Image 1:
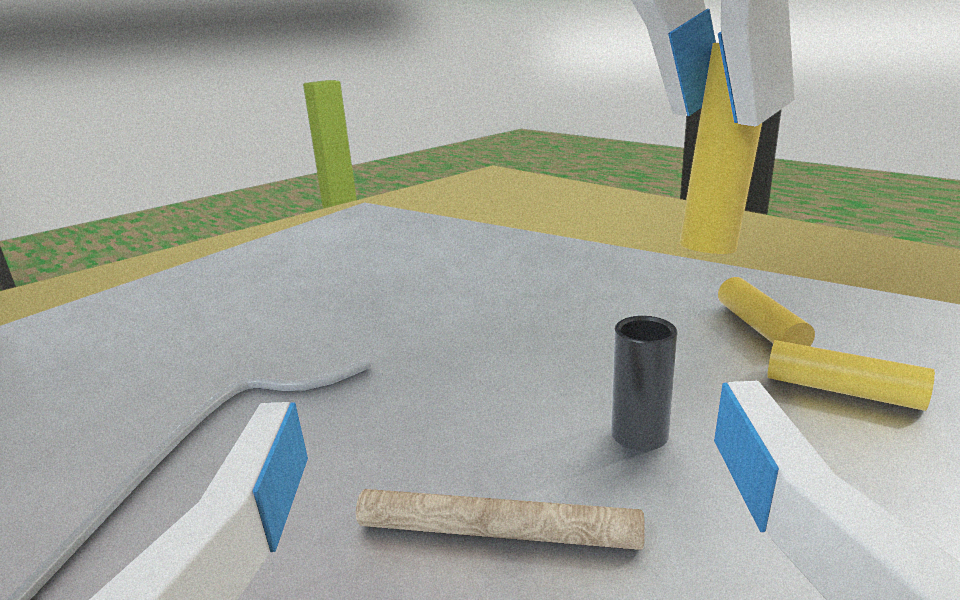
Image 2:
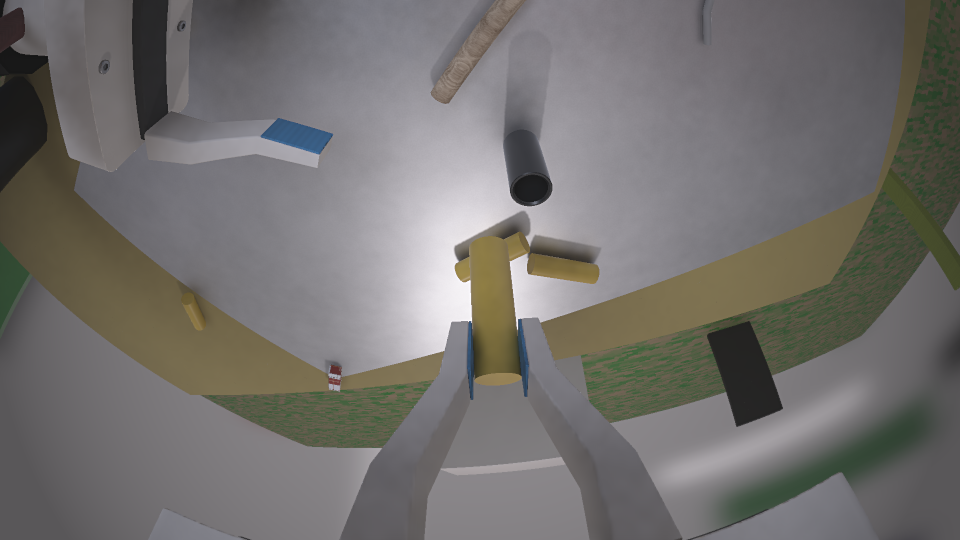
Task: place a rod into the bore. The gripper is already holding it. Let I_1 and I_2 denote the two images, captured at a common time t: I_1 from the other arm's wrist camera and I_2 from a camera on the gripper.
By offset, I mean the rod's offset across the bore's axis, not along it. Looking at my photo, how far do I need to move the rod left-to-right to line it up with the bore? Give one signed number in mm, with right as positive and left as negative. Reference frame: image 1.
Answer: -16.5 mm

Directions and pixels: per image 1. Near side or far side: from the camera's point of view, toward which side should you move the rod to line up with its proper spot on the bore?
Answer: Far side

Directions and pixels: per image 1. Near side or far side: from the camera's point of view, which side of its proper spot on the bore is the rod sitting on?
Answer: Near side

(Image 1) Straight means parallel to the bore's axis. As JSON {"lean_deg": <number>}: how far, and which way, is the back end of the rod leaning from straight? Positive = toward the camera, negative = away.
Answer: {"lean_deg": -5.8}

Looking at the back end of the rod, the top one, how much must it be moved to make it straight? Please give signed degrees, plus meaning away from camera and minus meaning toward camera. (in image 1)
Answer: -5.8°

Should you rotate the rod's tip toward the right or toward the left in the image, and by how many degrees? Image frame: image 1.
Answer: Toward the right, 4.8°
